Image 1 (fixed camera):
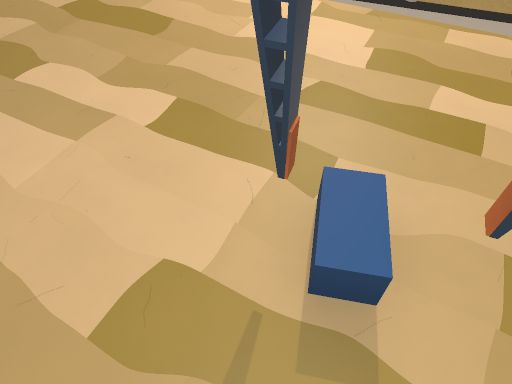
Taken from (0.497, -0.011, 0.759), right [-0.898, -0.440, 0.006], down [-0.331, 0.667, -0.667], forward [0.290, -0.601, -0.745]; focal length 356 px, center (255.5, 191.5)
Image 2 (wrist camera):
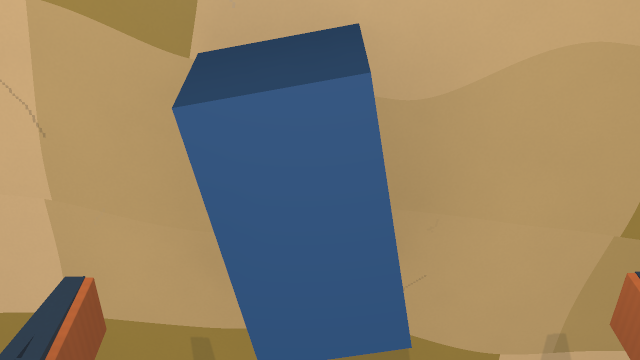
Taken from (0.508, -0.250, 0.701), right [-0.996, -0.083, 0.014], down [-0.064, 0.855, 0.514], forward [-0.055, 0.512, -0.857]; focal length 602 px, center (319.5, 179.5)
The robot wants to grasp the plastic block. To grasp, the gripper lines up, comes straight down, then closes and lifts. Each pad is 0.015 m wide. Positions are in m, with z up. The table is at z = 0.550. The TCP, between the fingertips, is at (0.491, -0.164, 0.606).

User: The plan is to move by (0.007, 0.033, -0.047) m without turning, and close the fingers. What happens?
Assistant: It's held firmly, and lifts cleanly.

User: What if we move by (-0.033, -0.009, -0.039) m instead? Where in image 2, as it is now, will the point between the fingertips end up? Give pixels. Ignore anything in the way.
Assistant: (479, 178)

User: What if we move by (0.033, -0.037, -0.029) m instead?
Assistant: (219, 76)

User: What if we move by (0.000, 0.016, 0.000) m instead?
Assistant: (352, 354)

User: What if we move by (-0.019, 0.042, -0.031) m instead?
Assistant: (401, 339)
